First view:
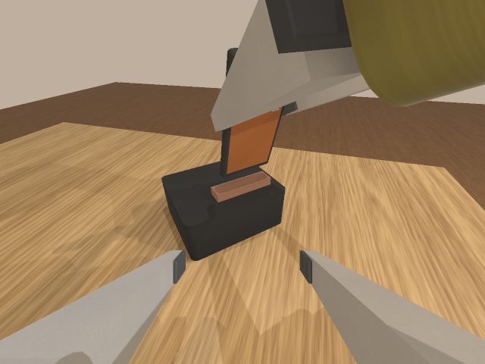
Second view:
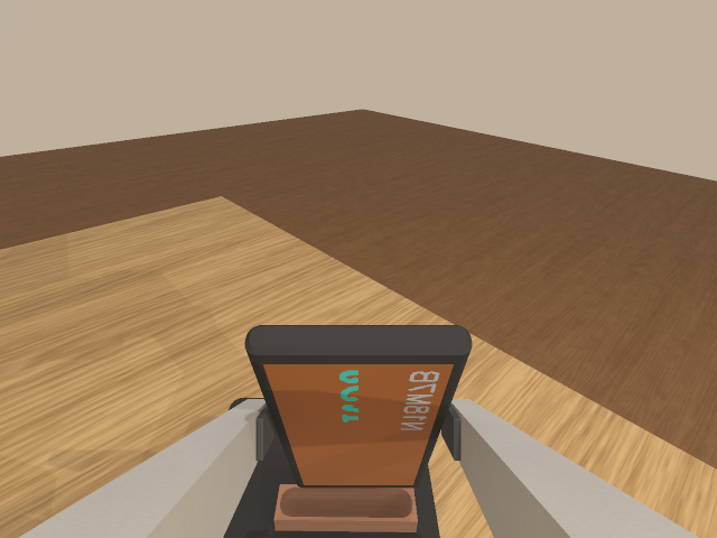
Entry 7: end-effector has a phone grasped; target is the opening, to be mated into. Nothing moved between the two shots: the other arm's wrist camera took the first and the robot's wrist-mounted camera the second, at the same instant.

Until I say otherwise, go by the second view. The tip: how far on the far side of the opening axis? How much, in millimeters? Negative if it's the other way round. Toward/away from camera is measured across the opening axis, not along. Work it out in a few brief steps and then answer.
The second view: tip at (358, 478), opening at (346, 502)
The first view: tip at (244, 168), opening at (241, 182)
Let g be the gap along the axis, d the offset away from the second view's camera, and s the offset to the right in the second view
s ≈ 4.5 mm
In the second view it looks 8.5 mm out along the axis: 0.5 g + 0.86 d - 0.02 s = 8.5
In the first view it looks 13.2 mm out along the axis: 0.83 g + 0.5 d + 0.26 s = 13.2
Solving: g = 13.0 mm, d = 2.4 mm
Final answer: +2.4
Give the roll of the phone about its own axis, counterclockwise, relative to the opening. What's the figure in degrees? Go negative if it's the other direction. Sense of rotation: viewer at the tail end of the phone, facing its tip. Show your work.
Across its tip, its midline runs from (299, 478) to (417, 478)
Matched to the opening, that would run from (299, 478) to (417, 478)
So it's rolled about 0°
Final answer: 0
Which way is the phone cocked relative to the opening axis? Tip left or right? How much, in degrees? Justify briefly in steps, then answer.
Tip at (358, 478)
50 mm back along its center line: (358, 429)
If it were straight, that would be at (362, 388)
The difference has a component of 3.3 px left
At about 3.06 px/mm, that's 3.3 / 3.06 = 1.1 mm
Its tail end leans asin(1.1 / 50) = 1° that way, so its tip points right
Final answer: 1 degree right
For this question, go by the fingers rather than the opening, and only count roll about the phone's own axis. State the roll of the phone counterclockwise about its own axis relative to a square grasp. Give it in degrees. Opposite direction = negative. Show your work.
Across its tip, its midline runs from (299, 478) to (417, 478)
Square in the fingers, that would run from (299, 478) to (417, 478)
So it's rolled about 0°
Final answer: 0
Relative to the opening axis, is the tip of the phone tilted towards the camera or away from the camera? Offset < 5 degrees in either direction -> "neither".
Away
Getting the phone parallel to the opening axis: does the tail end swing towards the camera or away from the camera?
Away
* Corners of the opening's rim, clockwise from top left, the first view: (212, 187), (261, 171), (268, 177), (218, 194)
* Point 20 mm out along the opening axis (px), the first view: (241, 163)
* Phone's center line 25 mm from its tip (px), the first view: (248, 147)
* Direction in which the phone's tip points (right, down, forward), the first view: [-0.12, 0.64, 0.76]
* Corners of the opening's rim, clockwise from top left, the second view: (282, 487), (410, 488), (413, 518), (278, 516)
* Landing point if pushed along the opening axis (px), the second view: (357, 497)
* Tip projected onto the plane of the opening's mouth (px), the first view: (244, 179)
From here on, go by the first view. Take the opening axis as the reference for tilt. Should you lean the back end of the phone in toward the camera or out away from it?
away
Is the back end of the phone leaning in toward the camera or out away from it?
toward
